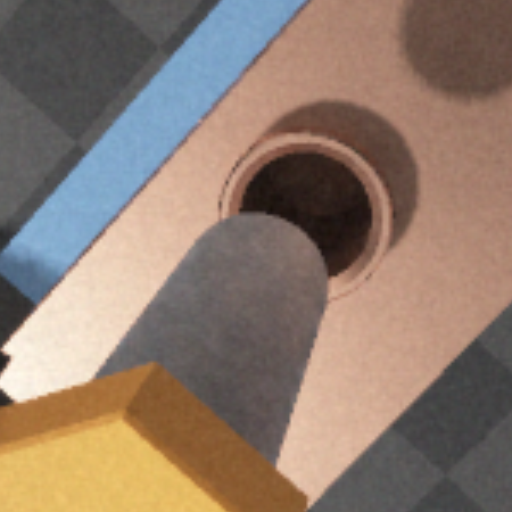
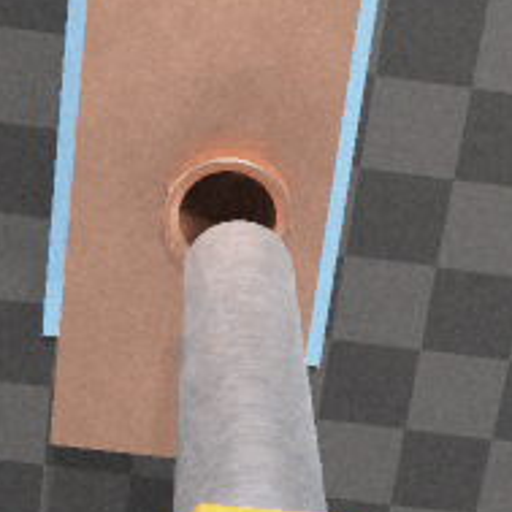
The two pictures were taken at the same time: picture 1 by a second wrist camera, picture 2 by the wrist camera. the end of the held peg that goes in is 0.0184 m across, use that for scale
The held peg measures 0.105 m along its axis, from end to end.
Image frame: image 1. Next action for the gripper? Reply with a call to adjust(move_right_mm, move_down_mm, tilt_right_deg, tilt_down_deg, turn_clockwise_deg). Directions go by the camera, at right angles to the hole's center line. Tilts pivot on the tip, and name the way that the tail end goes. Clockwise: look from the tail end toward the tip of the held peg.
adjust(4.1, -1.5, 1, 1, 0)
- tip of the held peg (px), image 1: (254, 286)
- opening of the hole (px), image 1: (304, 220)
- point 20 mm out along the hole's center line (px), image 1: (295, 250)
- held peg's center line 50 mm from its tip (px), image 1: (198, 396)
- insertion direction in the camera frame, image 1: [0.06, -0.30, 0.95]
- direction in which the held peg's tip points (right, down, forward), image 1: [0.08, -0.27, 0.96]
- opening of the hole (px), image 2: (227, 220)
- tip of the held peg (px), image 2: (238, 271)
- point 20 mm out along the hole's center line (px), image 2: (225, 260)
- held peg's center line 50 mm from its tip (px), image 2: (245, 418)
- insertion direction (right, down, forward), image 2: [0.00, -0.37, 0.93]
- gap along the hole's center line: 3.39 cm
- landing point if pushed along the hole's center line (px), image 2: (240, 202)
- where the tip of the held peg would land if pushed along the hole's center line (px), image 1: (275, 230)
